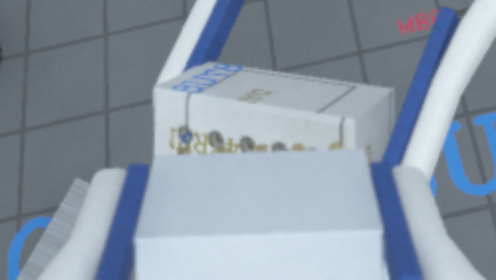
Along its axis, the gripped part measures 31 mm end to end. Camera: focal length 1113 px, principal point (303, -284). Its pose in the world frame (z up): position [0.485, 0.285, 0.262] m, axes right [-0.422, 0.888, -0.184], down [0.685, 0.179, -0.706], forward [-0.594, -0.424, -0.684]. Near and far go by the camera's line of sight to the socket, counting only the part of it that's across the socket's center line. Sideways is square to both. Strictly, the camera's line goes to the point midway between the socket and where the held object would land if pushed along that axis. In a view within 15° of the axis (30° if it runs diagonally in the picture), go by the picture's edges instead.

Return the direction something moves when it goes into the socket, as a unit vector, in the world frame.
[-0.69, 0.00, -0.72]
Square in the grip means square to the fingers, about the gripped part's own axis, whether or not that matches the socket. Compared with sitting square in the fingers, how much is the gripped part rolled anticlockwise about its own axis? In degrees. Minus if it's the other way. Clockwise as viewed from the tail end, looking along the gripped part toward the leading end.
1
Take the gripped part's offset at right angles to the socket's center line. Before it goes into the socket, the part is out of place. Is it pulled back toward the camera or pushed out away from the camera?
Pulled back
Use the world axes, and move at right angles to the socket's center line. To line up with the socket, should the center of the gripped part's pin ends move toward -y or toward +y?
-y
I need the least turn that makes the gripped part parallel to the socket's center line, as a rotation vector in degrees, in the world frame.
[20, 4, -19]
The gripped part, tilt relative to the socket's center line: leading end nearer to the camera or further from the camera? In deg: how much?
Further, 22°
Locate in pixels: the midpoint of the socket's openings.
(246, 146)
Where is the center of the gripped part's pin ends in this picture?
(260, 151)
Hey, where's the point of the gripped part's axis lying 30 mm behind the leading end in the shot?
(259, 258)
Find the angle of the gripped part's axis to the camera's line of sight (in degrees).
21°
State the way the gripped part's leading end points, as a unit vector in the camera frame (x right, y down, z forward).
[-0.04, 0.01, 1.00]
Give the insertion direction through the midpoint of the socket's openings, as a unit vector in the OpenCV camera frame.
[0.42, 0.03, 0.90]
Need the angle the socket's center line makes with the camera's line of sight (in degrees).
33°
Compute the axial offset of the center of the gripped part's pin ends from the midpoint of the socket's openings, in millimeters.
5 mm
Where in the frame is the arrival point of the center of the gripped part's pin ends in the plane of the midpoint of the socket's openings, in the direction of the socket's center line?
(277, 139)
